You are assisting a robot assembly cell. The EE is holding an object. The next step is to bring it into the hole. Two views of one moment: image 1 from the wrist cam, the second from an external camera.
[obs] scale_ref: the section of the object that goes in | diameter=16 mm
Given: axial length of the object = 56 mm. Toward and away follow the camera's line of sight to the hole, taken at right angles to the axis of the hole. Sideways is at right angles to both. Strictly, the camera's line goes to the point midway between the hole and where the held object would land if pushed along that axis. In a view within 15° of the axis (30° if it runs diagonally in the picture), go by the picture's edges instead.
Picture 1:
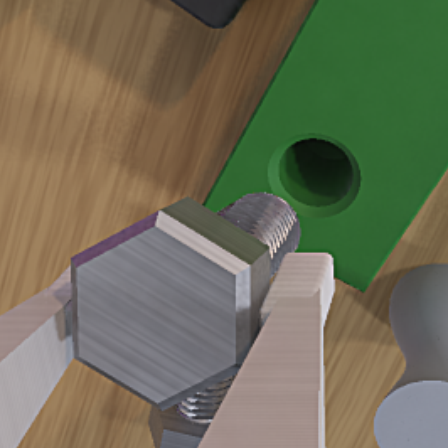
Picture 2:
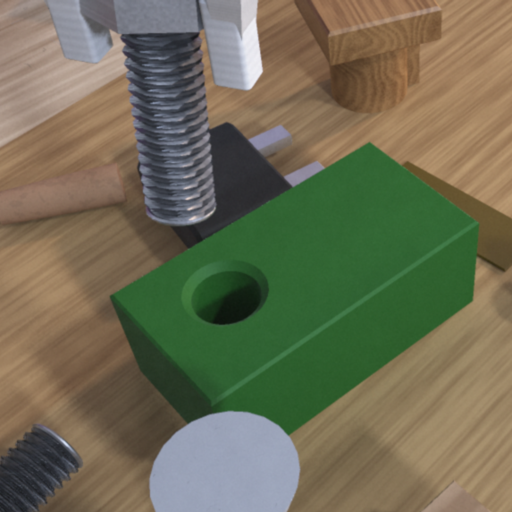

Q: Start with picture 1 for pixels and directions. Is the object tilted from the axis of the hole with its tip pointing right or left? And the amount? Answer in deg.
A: right, 8°

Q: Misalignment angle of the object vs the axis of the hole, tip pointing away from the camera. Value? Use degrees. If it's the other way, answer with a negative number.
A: +14

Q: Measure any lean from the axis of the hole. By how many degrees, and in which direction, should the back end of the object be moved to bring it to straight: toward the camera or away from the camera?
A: 14°, away from the camera
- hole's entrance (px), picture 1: (314, 176)
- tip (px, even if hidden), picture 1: (263, 229)
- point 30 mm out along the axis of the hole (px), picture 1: (289, 238)
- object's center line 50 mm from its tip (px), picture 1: (173, 302)
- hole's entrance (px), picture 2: (225, 292)
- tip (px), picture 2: (181, 209)
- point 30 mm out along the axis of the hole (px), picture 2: (202, 203)
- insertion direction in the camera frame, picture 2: [0.01, 0.60, 0.80]
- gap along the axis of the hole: 26.3 mm
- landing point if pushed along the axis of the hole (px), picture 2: (203, 286)
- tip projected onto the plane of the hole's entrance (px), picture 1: (288, 176)

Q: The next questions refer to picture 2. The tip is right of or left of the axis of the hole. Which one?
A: left

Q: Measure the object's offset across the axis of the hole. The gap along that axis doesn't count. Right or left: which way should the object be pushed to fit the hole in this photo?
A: It should be pushed to the right.
